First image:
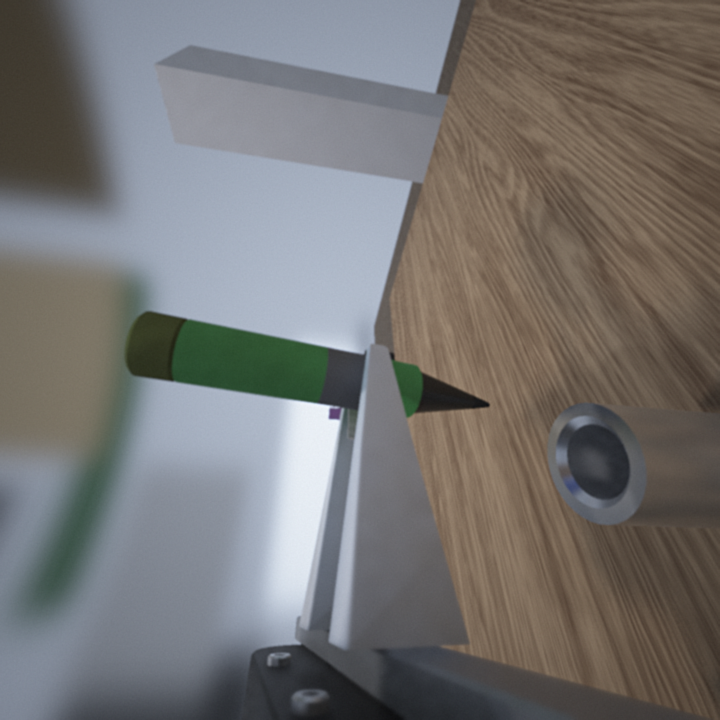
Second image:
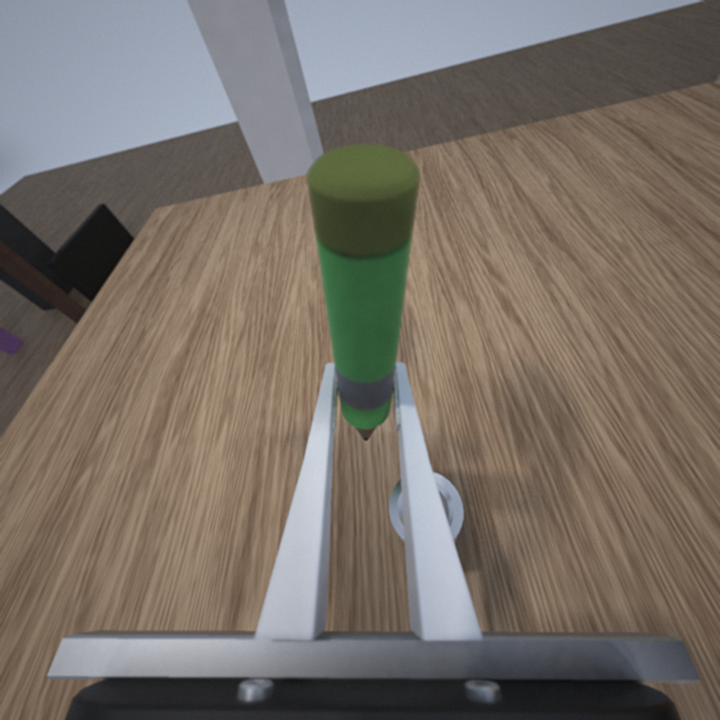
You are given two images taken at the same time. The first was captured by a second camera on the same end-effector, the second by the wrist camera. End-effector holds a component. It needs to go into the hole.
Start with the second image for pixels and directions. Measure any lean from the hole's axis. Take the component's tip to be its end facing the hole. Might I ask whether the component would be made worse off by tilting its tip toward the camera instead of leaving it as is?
No
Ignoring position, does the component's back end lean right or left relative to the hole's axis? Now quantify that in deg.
right, 9.5°
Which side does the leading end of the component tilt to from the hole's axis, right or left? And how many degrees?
left, 9.5°
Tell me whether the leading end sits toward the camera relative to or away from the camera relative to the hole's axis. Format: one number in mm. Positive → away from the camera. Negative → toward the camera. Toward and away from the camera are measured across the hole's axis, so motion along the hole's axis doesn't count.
30.2
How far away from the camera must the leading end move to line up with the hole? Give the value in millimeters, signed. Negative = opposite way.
-30.2
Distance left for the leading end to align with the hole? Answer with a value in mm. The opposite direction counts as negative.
-13.3
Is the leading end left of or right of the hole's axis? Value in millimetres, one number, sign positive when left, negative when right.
13.3
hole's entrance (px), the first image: (588, 460)
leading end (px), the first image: (488, 405)
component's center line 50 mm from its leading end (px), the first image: (346, 379)
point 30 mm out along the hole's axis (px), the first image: (470, 453)
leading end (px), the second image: (365, 439)
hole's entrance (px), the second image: (425, 507)
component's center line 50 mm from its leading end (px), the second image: (365, 372)
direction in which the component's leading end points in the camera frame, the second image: [0.02, 0.59, 0.81]
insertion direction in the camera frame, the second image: [0.19, 0.58, 0.79]
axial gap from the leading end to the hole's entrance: 8.7 mm
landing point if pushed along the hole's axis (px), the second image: (369, 446)
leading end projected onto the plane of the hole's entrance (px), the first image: (512, 406)
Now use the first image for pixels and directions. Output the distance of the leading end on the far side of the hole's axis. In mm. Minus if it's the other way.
30.1
